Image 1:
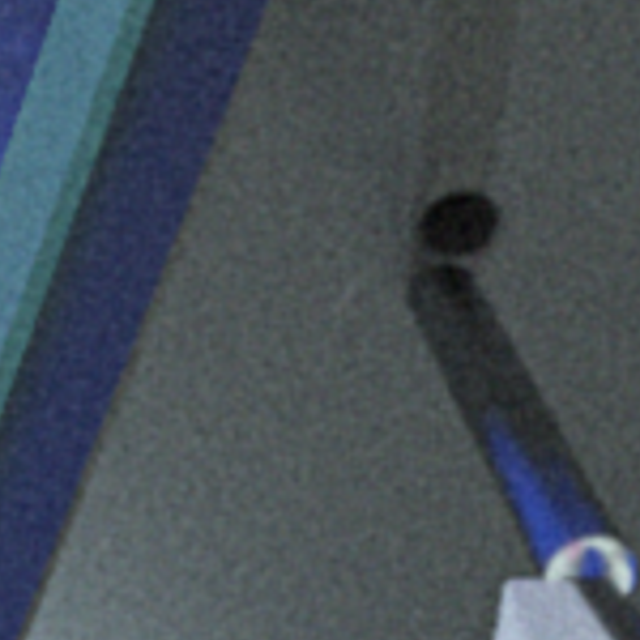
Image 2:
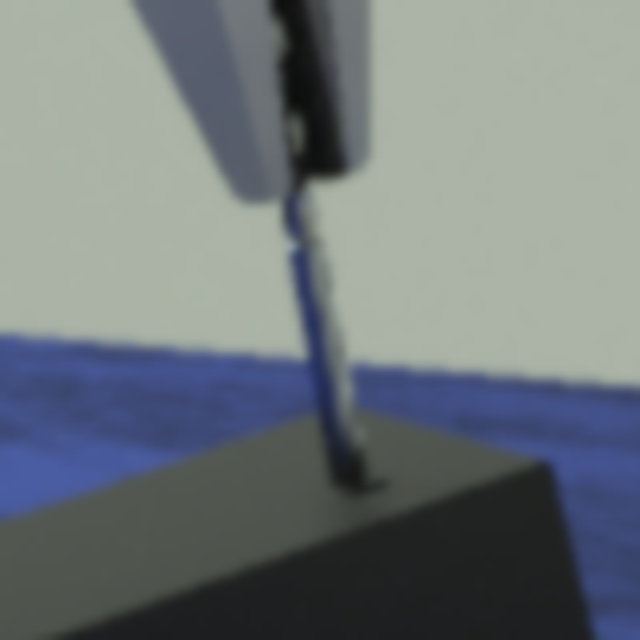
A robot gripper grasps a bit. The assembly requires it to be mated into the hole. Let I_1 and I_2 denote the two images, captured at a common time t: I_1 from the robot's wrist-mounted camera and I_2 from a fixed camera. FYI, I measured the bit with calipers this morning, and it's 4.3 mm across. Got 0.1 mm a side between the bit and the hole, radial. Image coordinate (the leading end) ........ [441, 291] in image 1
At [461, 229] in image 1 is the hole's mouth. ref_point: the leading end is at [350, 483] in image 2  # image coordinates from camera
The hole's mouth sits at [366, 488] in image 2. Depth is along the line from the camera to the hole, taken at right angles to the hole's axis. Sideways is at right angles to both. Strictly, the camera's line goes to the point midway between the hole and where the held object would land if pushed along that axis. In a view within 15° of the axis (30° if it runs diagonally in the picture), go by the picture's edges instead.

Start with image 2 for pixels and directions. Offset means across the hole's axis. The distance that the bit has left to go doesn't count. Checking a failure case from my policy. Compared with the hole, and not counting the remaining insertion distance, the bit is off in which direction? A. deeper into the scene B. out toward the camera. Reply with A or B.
A

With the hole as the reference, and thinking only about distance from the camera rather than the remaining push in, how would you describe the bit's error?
Further from the camera than the target

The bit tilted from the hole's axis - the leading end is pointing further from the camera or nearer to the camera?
further

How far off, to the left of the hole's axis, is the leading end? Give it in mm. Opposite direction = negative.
1.6

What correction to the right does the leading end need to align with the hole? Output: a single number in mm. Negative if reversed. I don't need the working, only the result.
1.6

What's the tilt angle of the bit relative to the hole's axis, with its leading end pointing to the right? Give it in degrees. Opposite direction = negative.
-3

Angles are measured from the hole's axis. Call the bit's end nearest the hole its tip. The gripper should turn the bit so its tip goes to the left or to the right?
So the tip goes to the right.
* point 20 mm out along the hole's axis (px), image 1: [568, 436]
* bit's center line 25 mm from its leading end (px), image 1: [571, 538]
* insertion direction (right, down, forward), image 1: [0.00, -0.46, 0.89]
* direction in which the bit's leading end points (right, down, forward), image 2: [0.17, 0.98, 0.09]
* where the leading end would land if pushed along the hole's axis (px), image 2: [350, 485]
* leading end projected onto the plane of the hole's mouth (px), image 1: [439, 288]
